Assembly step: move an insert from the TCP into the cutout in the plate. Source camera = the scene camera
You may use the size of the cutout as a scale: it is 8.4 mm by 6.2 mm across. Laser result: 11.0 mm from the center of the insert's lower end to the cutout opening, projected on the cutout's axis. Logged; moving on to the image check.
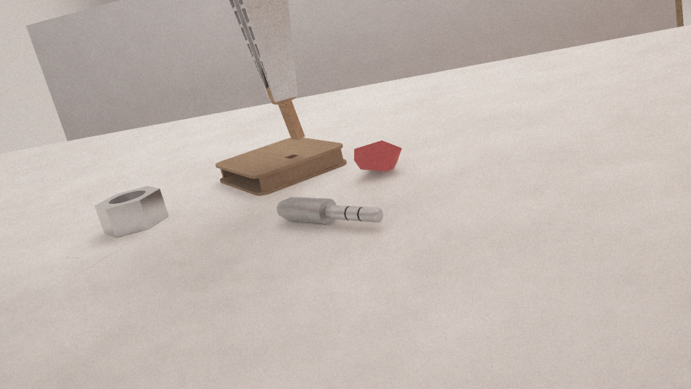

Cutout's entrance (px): (291,156)
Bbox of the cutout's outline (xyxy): [284, 154, 299, 158]
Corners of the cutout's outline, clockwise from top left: (284,157), (293,154), (299,155), (290,158)
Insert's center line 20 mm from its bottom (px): (286,106)
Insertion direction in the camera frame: [0.22, 0.93, 0.29]
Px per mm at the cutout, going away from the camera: 0.4
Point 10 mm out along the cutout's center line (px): (287,140)
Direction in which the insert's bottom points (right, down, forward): [0.31, 0.84, 0.44]
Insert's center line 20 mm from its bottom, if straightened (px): (289,104)
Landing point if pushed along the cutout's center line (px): (302,155)
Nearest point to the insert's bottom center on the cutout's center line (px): (287,138)
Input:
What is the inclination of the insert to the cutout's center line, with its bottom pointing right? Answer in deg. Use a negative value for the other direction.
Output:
6
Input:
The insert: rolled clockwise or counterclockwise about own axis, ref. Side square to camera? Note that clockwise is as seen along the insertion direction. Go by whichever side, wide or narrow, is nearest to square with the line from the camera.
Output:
Counterclockwise
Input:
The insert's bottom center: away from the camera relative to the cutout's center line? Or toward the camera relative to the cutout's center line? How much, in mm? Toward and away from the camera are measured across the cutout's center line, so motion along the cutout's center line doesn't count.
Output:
Hard to tell from this view: somewhere between 12.0 mm toward and 0.0 mm. A closer look or another angle would help.
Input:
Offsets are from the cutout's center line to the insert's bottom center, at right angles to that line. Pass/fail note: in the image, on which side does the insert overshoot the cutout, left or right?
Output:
Right
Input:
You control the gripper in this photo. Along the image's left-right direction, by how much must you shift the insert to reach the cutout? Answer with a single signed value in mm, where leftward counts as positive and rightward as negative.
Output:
+6.5 mm
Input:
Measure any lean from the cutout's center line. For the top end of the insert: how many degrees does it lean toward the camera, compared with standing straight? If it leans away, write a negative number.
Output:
+9°
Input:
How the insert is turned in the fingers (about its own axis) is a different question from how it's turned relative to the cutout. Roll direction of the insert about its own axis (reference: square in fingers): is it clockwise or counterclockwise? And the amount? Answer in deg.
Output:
Hard to tell from this view: probably between 14 degrees counterclockwise and 51 degrees counterclockwise. I'd look again from closer, or from another side.
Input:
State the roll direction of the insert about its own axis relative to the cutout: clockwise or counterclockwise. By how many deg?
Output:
Can't tell exactly from this view: probably between 25 degrees clockwise and 12 degrees counterclockwise. A closer look or another angle would help.
